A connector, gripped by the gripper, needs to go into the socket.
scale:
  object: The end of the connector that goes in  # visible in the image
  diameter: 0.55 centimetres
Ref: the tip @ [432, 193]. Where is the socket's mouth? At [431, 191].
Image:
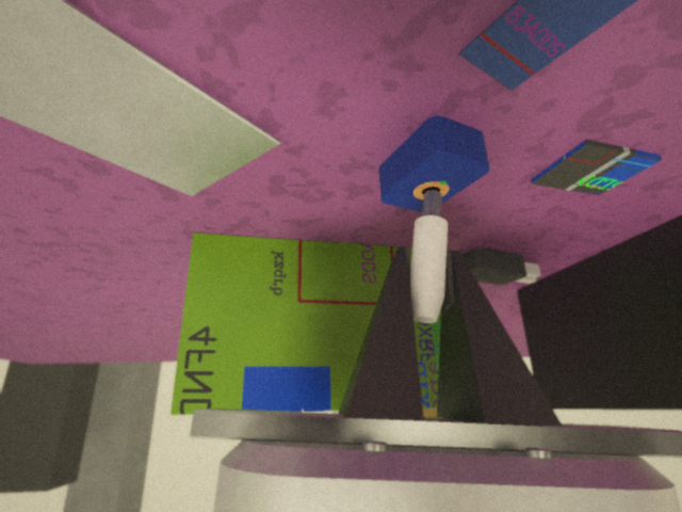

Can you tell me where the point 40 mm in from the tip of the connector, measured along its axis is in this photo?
[425, 316]
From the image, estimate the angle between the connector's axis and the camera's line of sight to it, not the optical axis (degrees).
56°
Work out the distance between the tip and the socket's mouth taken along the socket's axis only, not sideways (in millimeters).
2.0 mm
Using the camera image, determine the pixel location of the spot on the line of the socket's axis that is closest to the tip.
[431, 196]
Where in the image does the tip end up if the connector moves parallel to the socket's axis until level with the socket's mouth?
[432, 187]
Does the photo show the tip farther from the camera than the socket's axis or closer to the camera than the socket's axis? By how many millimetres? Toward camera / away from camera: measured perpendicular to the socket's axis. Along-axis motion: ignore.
closer, 1.9 mm
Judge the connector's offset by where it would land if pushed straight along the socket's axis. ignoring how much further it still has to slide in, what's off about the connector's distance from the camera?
it's too close
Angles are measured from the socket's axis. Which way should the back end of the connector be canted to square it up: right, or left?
It should be canted right.
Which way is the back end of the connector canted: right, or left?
It's canted left.
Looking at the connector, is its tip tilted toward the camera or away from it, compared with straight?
away
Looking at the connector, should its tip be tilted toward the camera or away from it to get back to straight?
toward
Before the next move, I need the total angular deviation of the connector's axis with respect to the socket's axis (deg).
10°
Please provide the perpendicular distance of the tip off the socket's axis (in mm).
1.9 mm
